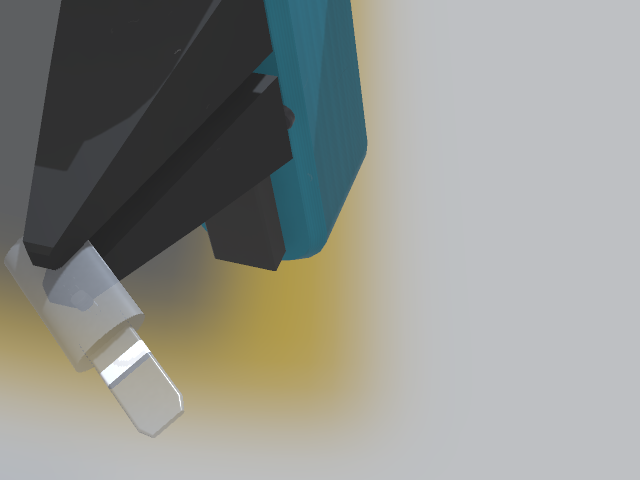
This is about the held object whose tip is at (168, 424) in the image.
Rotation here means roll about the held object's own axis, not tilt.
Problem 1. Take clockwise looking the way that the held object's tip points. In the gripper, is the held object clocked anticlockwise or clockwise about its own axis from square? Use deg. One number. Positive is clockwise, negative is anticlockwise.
+17
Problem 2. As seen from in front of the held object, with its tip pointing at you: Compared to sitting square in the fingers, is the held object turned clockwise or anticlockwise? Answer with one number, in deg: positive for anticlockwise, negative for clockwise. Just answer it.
+17
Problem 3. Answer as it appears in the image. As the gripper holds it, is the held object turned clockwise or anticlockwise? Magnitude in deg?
Anticlockwise, 17 degrees
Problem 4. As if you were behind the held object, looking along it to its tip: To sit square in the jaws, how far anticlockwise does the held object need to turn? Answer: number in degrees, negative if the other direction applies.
+17
